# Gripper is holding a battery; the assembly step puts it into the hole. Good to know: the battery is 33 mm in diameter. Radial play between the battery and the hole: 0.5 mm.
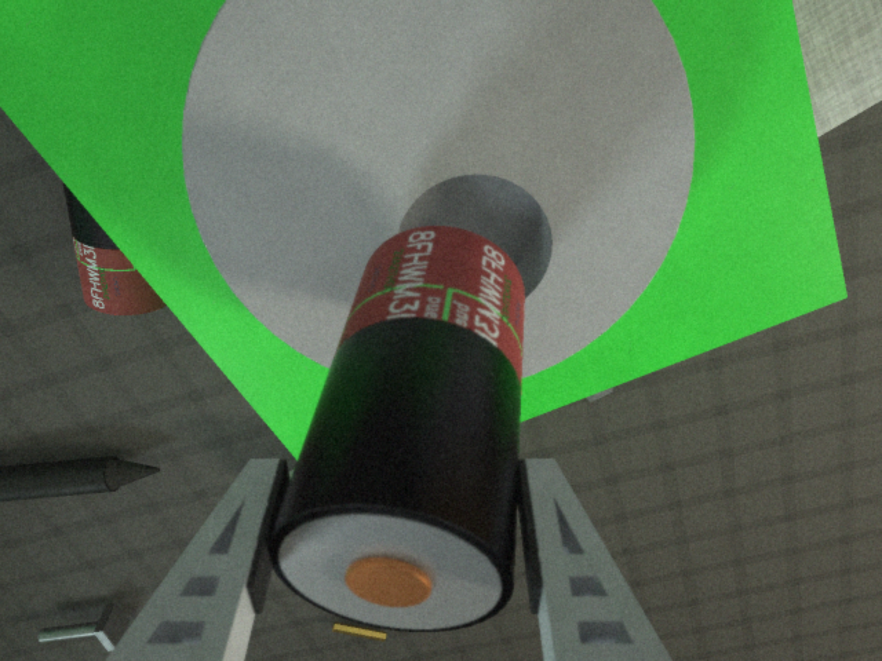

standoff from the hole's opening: 13 mm
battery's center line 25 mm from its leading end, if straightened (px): [444, 365]
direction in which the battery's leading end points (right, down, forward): [0.12, -0.66, 0.74]
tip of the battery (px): [442, 294]

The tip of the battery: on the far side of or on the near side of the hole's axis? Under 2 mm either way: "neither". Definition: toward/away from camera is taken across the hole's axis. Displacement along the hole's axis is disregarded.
far side

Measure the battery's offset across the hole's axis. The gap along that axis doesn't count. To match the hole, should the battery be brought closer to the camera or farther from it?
Closer
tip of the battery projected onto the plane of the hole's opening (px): [442, 265]
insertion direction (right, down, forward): [-0.01, -0.53, 0.85]
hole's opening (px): [474, 250]

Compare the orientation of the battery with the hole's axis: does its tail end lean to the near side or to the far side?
far side

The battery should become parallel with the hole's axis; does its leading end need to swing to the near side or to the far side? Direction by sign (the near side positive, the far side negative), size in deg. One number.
-9
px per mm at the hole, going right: 4.6
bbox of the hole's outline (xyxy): [396, 174, 552, 317]
